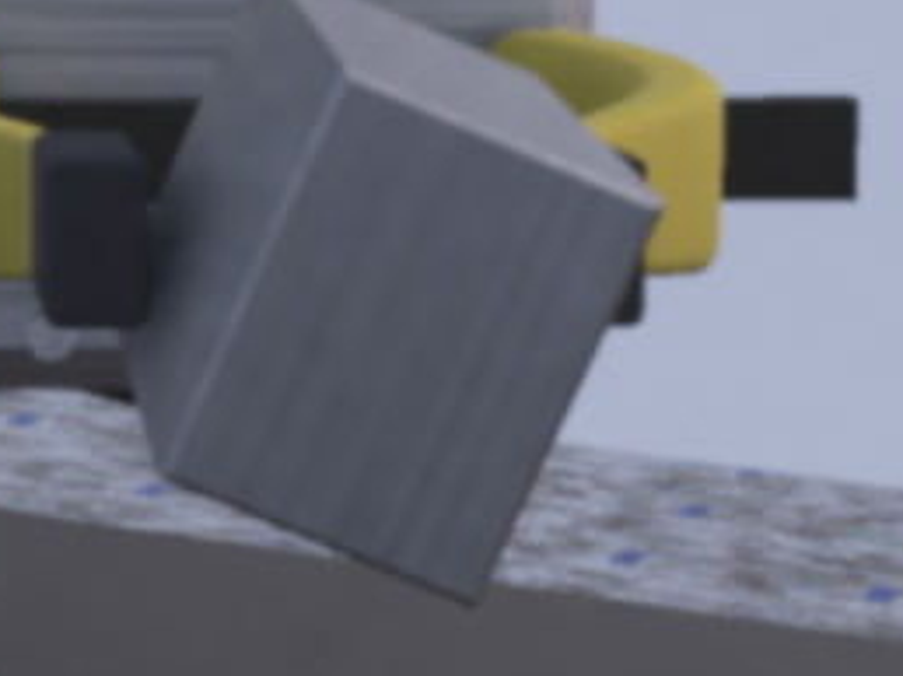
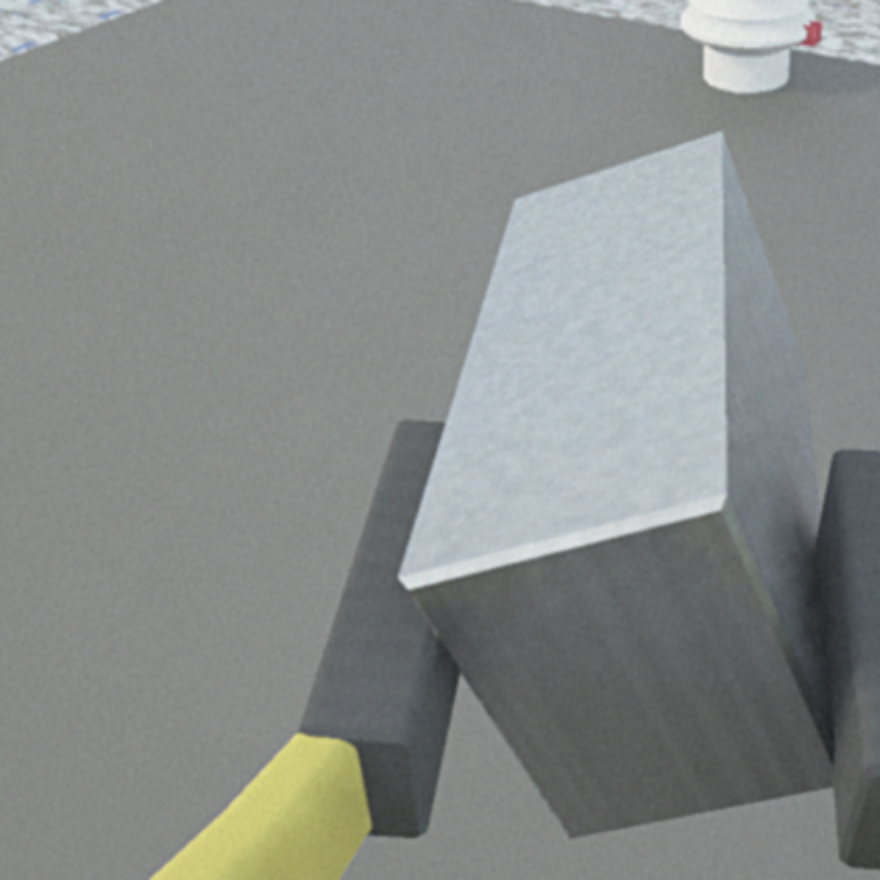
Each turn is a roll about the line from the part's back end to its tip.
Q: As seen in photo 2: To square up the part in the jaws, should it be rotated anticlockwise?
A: No
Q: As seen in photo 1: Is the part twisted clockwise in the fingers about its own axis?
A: Yes
